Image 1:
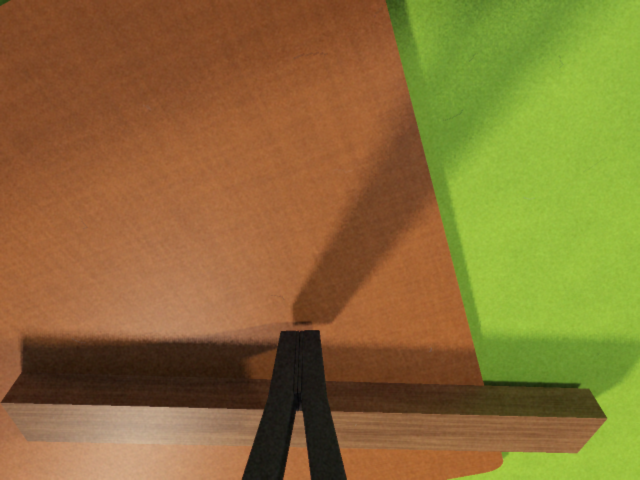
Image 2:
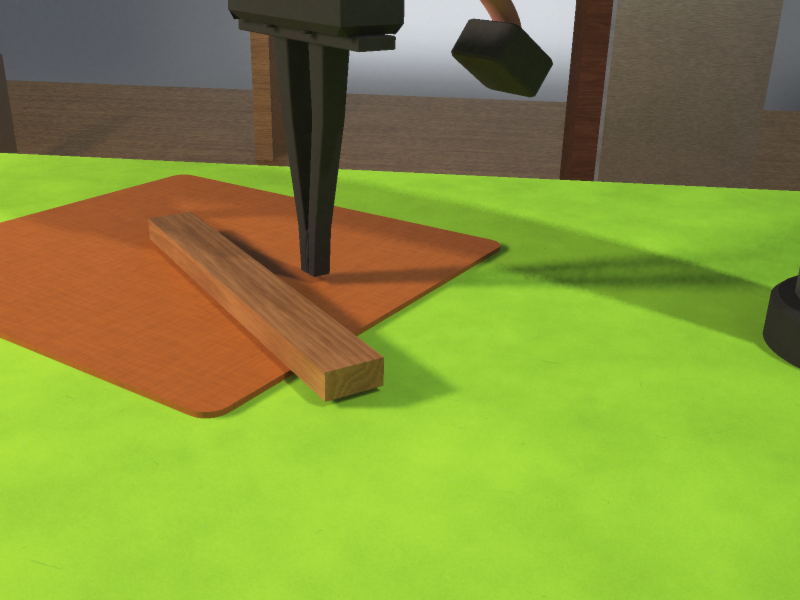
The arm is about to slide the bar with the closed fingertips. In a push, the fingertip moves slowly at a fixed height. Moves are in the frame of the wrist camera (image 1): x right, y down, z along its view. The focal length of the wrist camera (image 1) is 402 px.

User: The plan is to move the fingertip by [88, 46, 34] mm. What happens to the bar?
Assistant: It slides, and turns clockwise by about 10° (seen from above).

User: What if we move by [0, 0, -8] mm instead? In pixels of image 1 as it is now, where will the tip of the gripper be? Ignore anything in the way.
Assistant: [299, 345]
